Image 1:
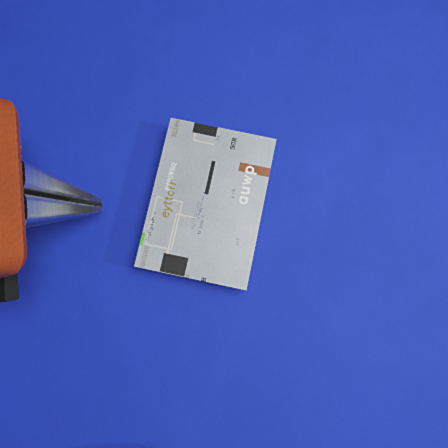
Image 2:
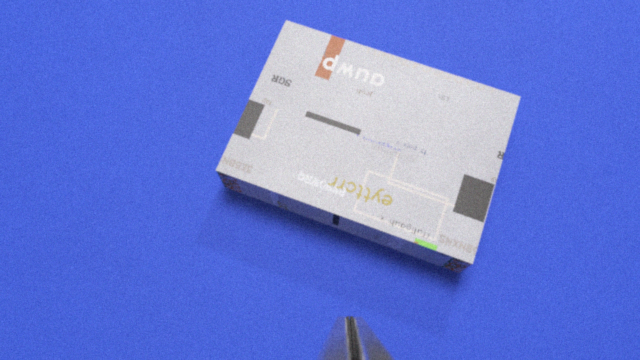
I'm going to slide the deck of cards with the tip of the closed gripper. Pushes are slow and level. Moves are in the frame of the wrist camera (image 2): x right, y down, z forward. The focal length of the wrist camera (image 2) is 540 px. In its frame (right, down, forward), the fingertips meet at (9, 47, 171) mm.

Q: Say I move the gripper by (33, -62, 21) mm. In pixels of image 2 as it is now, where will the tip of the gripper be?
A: (437, 138)

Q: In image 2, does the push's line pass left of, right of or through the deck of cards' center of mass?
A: Right of it

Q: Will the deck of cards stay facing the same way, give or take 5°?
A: No
